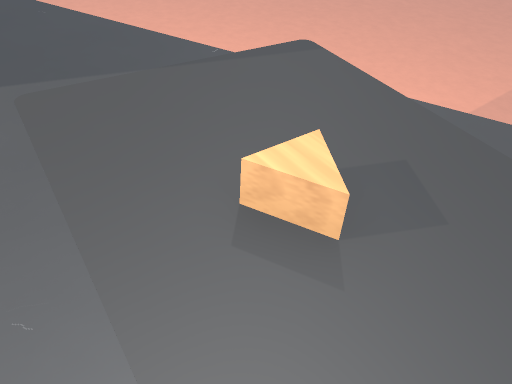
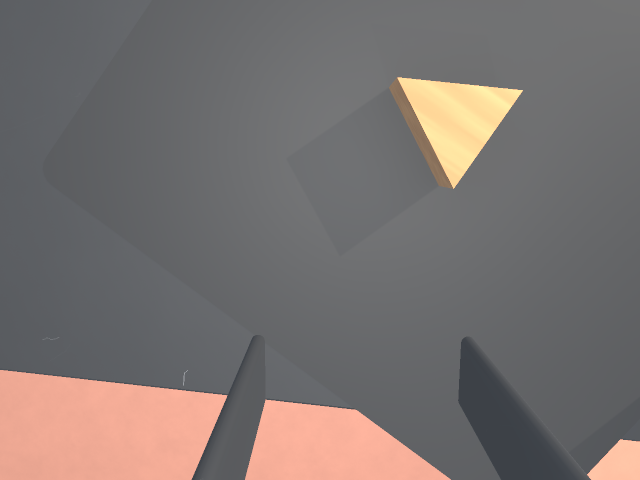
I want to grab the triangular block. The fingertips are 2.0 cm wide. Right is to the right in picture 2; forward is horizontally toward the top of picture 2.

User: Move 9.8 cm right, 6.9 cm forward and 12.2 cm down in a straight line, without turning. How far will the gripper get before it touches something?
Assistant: All the way
